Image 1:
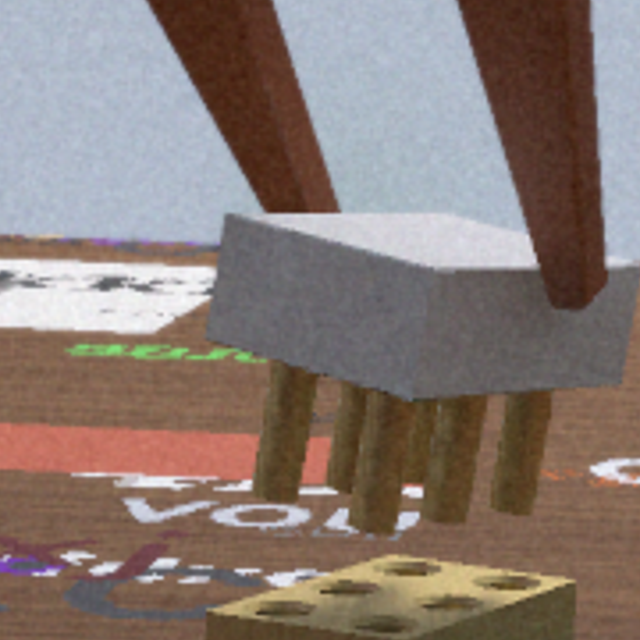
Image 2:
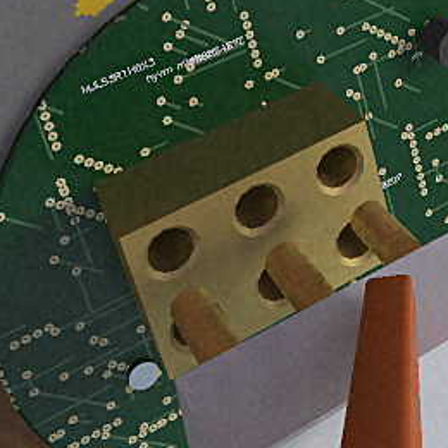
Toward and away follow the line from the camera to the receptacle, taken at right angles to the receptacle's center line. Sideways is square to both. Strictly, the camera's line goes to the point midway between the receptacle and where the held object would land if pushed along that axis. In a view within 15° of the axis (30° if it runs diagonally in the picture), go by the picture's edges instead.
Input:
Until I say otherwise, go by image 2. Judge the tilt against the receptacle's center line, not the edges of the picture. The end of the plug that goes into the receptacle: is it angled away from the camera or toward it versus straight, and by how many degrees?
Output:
Toward the camera, 8°

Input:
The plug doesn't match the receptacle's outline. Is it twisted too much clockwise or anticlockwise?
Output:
clockwise

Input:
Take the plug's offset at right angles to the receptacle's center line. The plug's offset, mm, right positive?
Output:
-2 mm
